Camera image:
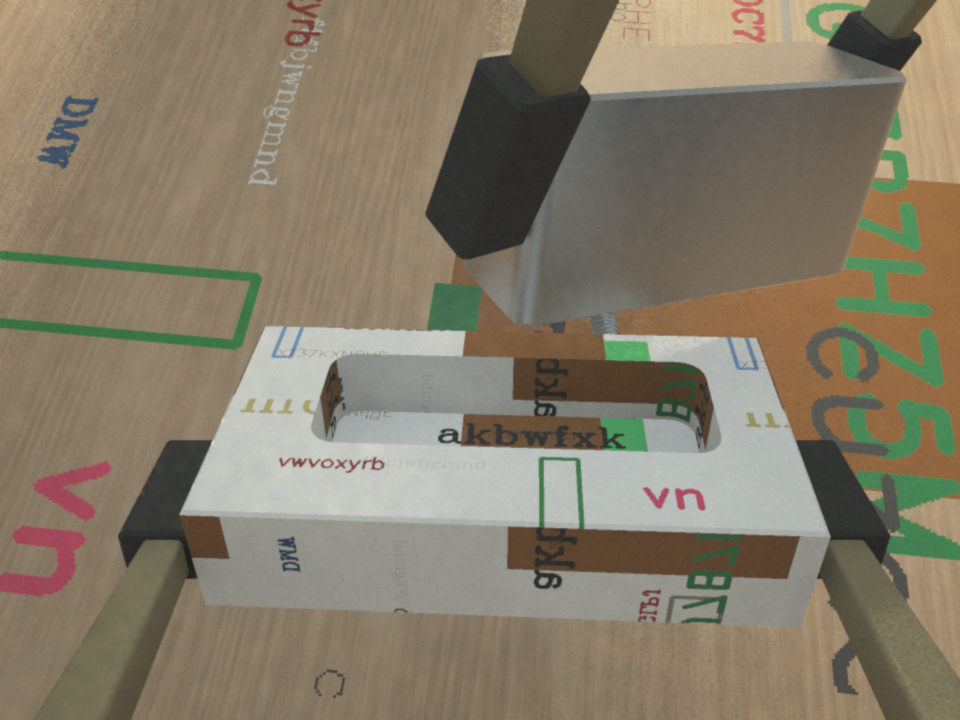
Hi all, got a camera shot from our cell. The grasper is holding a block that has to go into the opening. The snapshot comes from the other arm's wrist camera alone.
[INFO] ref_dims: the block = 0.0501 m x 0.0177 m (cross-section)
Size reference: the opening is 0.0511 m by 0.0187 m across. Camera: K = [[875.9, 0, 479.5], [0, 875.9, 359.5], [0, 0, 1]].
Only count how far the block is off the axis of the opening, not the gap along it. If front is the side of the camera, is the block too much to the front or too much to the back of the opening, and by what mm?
Too much to the back, 12.6 mm.
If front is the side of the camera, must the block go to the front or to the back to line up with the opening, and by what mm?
To the front, 12.6 mm.
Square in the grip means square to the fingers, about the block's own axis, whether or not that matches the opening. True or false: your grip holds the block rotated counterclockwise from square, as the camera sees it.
False
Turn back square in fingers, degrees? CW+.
-15°
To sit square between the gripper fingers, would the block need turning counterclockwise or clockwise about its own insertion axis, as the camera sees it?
Counterclockwise
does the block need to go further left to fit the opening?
yes
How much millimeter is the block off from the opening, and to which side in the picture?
17.1 mm to the right
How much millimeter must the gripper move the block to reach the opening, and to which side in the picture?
17.1 mm to the left
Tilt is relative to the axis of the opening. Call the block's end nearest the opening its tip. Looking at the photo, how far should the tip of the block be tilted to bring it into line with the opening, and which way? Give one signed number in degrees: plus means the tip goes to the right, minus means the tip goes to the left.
4°
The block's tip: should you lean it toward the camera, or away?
away
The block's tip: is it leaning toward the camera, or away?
toward
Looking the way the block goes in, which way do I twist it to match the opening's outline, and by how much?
Clockwise, 27°
